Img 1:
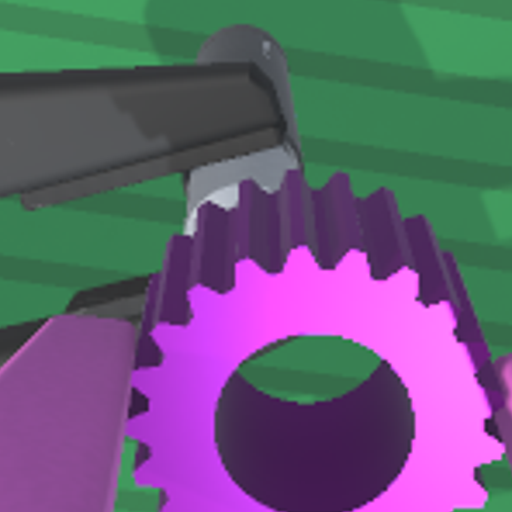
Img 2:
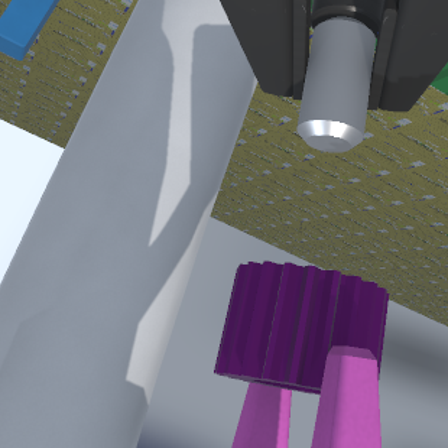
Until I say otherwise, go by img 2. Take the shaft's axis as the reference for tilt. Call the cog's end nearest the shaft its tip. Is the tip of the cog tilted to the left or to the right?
The tip is tilted to the right.

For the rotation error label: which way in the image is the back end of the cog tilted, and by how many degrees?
Left, 2°

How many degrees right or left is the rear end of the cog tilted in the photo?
2° left.

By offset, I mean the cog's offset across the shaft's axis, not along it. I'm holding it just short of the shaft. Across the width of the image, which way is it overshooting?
To the right.

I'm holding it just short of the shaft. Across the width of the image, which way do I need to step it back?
To the left.

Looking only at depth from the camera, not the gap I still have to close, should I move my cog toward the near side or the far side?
Toward the near side.

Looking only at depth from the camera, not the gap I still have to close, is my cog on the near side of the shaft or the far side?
It's on the far side.

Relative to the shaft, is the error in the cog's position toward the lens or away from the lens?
Away from the lens
